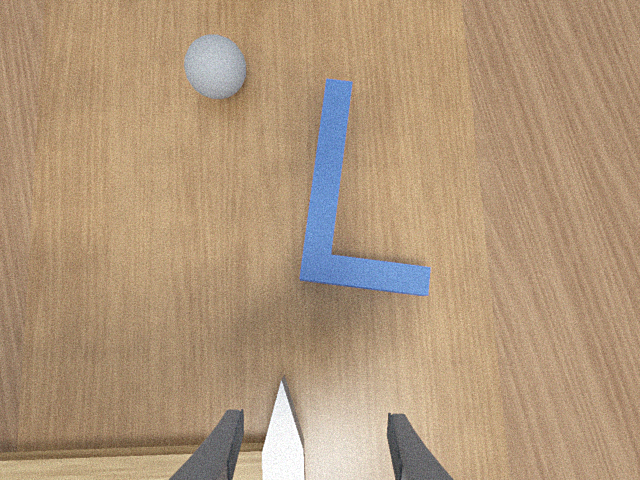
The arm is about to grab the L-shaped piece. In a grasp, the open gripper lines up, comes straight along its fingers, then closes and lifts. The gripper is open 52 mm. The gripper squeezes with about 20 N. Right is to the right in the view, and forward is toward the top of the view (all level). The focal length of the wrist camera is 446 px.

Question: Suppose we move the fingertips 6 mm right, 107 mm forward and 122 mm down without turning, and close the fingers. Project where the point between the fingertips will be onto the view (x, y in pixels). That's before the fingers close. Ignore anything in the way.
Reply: (326, 208)

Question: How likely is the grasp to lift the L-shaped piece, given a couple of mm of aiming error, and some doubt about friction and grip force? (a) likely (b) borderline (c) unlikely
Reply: a

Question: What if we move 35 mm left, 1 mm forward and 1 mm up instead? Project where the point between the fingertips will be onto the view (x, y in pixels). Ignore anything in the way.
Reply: (217, 419)

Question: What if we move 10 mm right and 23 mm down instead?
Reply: (340, 408)

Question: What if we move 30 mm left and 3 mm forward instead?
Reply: (232, 413)

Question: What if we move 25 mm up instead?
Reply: (315, 442)

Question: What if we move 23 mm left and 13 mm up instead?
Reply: (245, 432)
